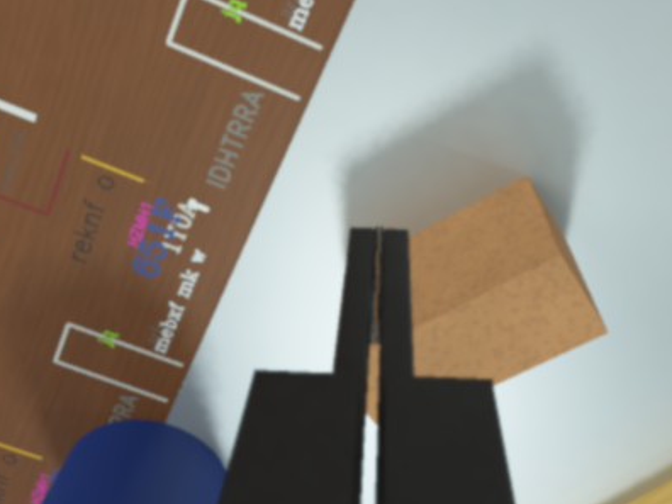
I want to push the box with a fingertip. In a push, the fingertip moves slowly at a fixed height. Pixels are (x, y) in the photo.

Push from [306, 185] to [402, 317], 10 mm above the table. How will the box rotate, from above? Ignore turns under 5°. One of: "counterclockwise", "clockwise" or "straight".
counterclockwise
